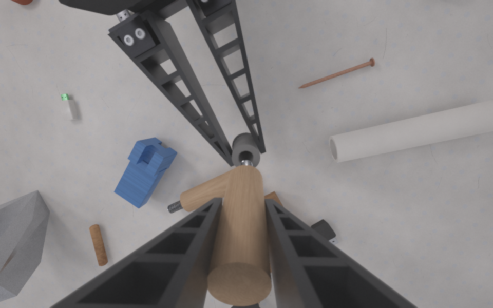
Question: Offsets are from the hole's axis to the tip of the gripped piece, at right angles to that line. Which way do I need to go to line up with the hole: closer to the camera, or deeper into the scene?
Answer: Closer to the camera.
